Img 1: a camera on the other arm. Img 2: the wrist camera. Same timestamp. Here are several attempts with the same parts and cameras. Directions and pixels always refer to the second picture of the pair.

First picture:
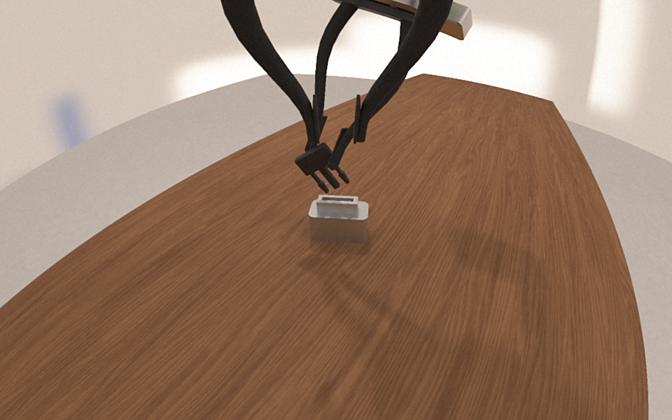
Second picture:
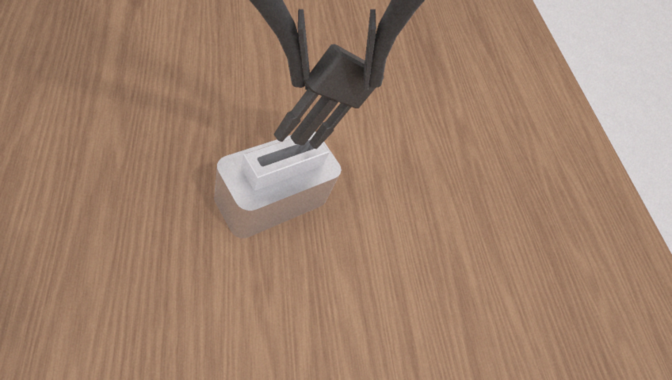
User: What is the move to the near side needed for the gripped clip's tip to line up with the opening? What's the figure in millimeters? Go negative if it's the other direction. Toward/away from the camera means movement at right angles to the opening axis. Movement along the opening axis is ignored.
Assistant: -1.8
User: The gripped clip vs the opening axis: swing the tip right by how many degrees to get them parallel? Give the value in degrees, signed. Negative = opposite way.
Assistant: 18.5
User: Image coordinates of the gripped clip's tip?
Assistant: [296, 141]
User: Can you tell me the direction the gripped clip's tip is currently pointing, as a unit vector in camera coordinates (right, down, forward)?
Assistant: [-0.61, 0.69, 0.39]

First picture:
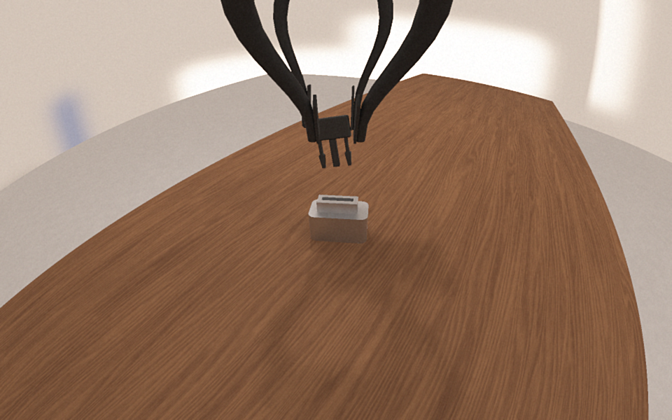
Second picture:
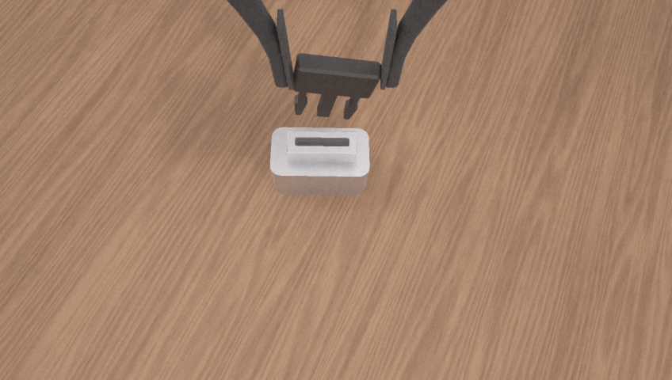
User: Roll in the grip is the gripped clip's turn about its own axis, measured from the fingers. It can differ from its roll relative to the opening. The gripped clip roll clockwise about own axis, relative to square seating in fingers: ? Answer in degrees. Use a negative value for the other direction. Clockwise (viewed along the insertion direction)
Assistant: 0.7
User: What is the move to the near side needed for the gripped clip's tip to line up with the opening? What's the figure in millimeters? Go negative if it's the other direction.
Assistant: -2.1
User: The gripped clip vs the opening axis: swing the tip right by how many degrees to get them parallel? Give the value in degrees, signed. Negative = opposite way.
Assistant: 8.6
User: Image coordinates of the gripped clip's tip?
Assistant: [322, 112]
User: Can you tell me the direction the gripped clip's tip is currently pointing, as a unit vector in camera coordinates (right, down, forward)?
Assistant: [-0.18, 0.25, 0.95]

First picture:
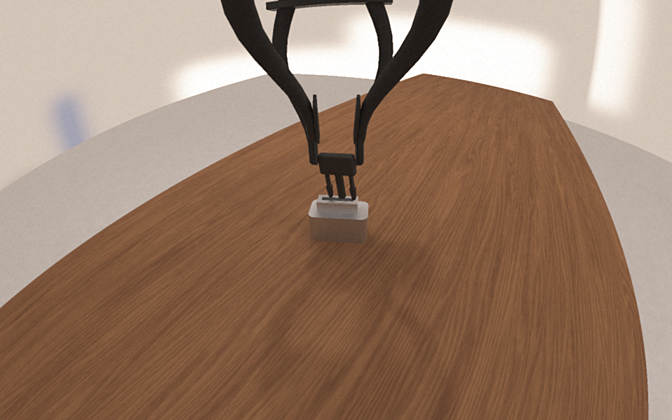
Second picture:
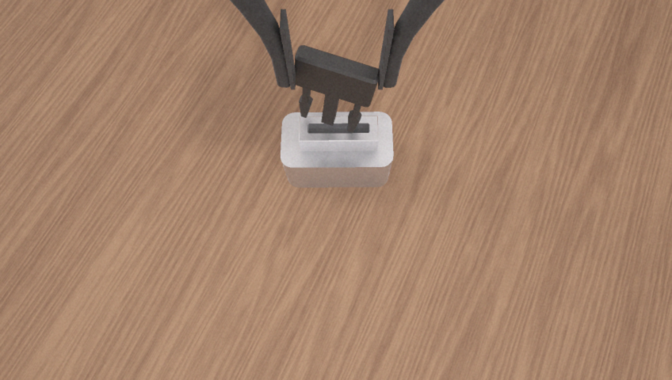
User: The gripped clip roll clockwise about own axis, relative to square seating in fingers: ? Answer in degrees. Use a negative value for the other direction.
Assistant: 16.5
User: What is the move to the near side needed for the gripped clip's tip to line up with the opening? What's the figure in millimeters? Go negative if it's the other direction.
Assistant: 2.3
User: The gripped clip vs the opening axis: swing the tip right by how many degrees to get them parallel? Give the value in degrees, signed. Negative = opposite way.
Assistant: 7.4
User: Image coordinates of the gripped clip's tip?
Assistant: [328, 120]
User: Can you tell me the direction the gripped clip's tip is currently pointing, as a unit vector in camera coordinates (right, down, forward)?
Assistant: [-0.10, 0.36, 0.93]

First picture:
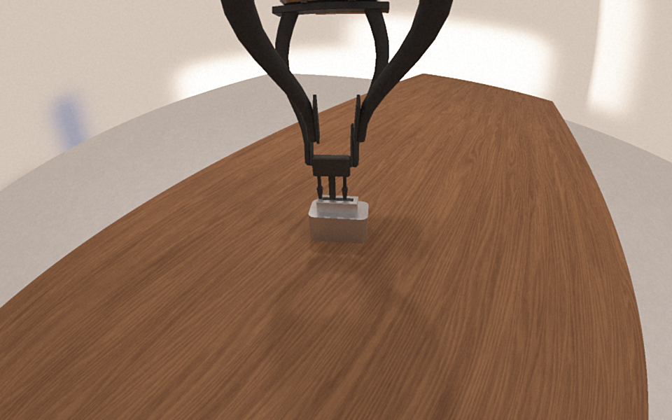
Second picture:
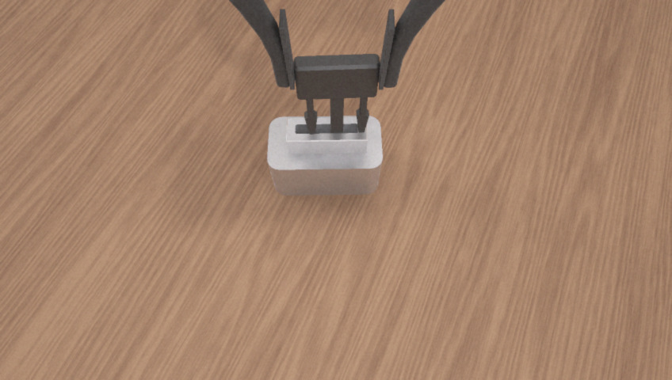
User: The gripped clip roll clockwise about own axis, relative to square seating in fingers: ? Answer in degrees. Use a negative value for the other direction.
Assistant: -2.7
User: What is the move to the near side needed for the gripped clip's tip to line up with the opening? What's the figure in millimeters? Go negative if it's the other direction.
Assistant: -0.7
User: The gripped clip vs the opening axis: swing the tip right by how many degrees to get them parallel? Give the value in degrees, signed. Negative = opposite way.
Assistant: 0.1
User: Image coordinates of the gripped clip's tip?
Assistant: [336, 129]
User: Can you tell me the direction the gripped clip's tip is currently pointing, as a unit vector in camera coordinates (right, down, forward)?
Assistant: [0.00, 0.48, 0.88]
